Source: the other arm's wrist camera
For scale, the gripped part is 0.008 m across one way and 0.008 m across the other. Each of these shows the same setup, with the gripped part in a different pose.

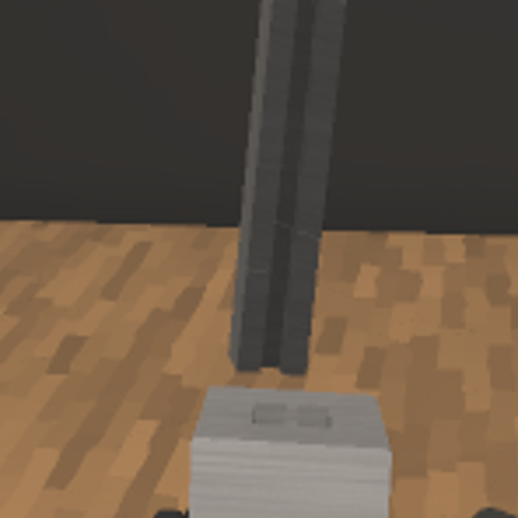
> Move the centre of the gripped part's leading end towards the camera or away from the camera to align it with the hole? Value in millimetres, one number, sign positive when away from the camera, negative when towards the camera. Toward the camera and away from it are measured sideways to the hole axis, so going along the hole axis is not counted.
3
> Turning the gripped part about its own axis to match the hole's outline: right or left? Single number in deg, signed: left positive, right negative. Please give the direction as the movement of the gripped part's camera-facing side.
11
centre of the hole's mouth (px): [291, 414]

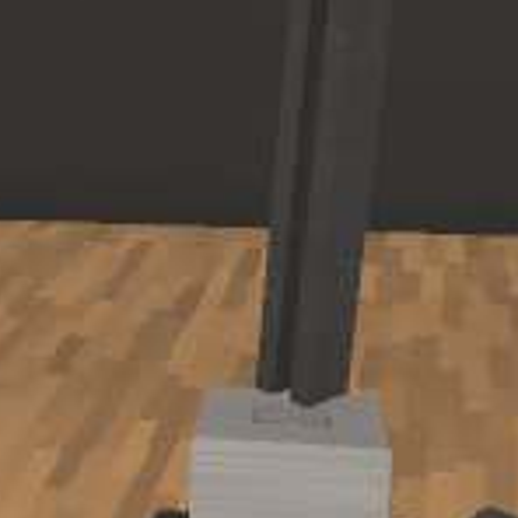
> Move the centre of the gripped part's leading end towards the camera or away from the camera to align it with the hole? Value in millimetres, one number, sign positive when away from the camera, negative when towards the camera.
-1
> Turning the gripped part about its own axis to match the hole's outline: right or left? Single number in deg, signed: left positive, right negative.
-37
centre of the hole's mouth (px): [291, 414]

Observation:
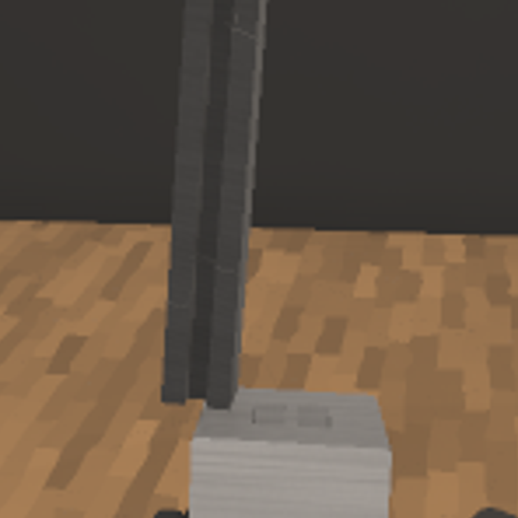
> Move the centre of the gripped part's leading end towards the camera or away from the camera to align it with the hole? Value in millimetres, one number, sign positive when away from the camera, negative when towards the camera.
2
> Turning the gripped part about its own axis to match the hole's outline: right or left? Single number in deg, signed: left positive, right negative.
-3
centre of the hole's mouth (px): [291, 414]

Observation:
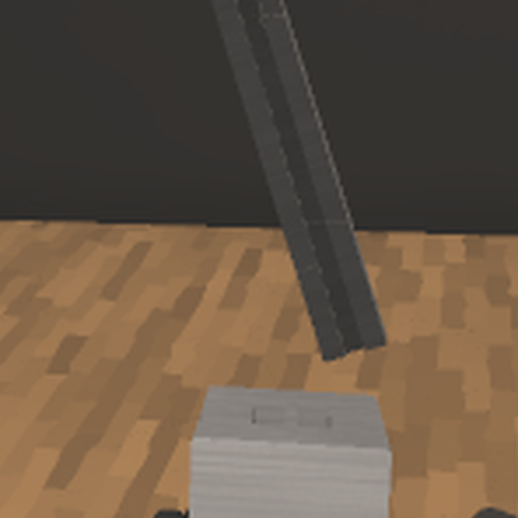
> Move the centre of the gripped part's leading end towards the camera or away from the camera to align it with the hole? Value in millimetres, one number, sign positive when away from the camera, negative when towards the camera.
-7
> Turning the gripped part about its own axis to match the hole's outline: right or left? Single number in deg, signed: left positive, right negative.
-4
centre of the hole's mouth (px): [291, 414]

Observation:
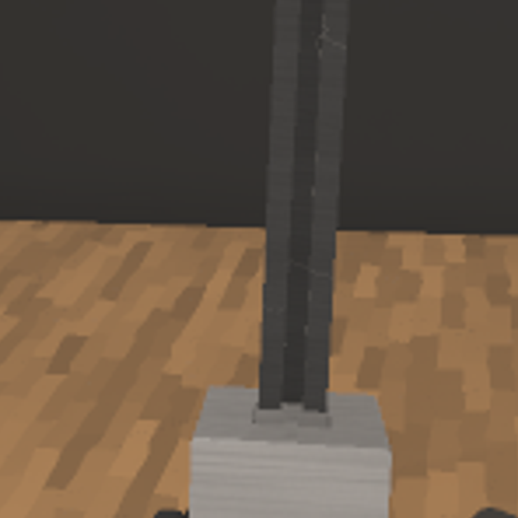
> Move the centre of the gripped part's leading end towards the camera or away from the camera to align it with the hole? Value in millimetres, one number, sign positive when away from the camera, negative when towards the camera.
0
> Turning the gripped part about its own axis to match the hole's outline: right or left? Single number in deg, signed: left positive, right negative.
0
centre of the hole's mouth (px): [291, 414]

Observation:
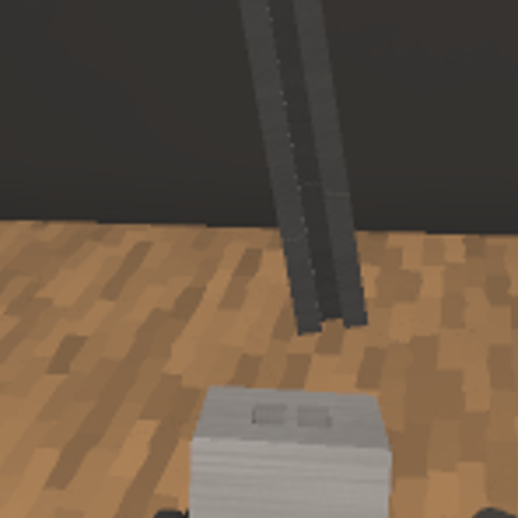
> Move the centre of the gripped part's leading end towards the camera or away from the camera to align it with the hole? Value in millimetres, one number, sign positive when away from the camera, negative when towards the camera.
2
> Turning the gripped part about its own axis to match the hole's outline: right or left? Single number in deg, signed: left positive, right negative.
1
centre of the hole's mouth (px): [291, 414]

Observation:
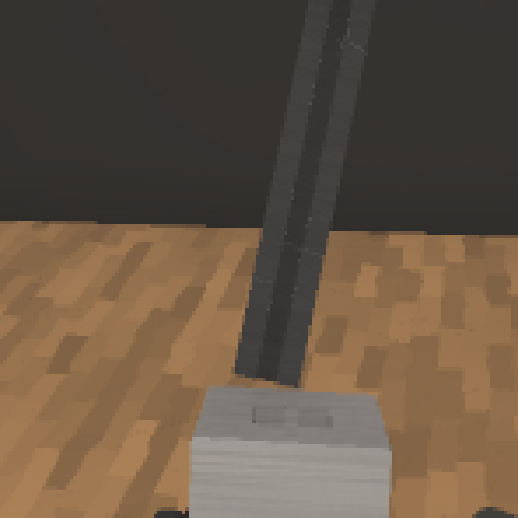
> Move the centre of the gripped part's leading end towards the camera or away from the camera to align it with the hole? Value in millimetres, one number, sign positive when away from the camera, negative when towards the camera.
-3
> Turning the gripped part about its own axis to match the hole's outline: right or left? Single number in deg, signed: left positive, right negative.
0
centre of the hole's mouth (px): [291, 414]

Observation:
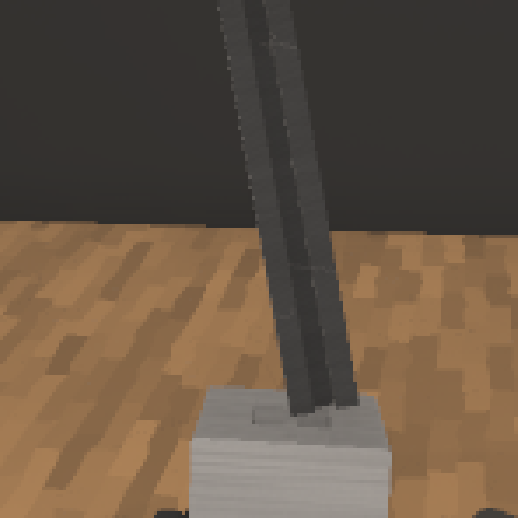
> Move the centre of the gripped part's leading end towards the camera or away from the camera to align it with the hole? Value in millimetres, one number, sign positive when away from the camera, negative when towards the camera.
0
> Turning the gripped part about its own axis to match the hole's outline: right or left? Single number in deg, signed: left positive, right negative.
3
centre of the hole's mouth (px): [291, 414]
